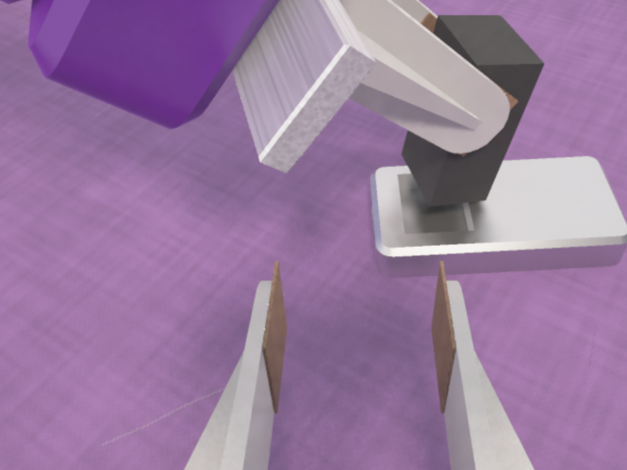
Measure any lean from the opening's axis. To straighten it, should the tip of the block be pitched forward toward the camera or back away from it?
The tip should be pitched back away from the camera.
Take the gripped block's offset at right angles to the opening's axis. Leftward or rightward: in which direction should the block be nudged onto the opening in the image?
Leftward
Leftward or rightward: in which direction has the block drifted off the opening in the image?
Rightward
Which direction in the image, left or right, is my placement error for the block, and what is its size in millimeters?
Right, 1.9 mm
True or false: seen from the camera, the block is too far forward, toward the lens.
False
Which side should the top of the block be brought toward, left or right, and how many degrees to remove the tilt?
Left, 10.1°
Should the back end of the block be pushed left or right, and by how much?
Left, 10.1°
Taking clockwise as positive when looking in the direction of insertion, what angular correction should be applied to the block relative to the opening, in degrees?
14.7°
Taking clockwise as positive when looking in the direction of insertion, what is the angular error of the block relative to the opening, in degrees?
-14.7°
